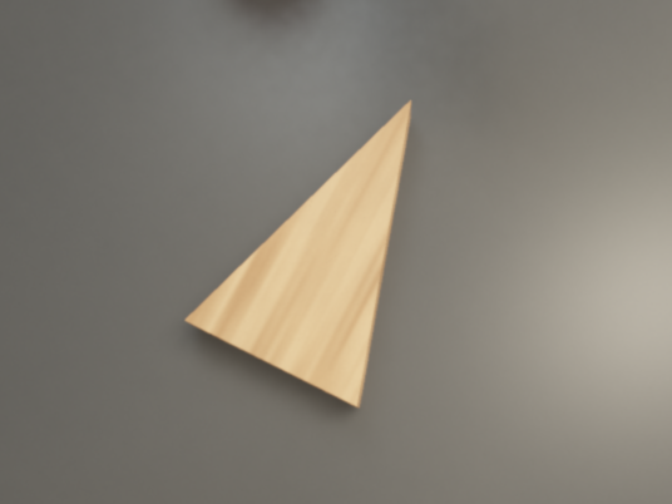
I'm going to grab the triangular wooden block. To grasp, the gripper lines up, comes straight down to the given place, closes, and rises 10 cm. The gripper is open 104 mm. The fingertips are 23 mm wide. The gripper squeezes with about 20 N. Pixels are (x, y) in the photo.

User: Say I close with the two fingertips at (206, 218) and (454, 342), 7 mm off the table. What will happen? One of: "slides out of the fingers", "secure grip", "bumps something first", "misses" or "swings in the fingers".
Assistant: secure grip
